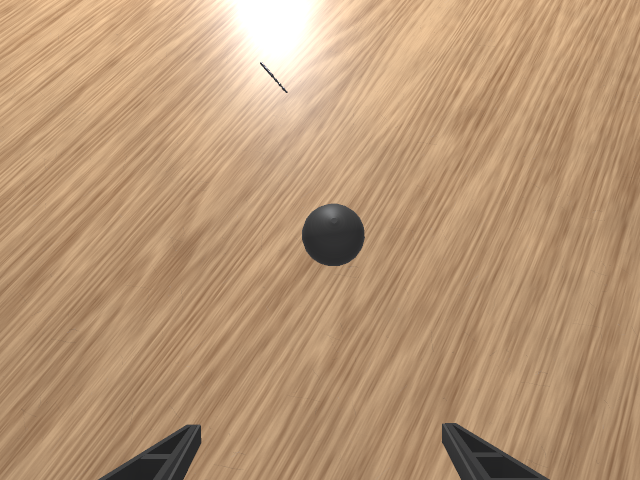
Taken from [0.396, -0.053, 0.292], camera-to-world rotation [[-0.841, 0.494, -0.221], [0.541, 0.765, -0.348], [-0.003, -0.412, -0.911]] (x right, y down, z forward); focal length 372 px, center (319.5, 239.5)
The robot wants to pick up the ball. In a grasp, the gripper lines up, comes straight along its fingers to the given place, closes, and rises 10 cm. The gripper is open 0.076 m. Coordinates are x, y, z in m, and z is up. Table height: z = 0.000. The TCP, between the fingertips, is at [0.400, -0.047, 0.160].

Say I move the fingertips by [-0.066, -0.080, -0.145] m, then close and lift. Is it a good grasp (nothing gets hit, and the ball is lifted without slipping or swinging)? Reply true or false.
false
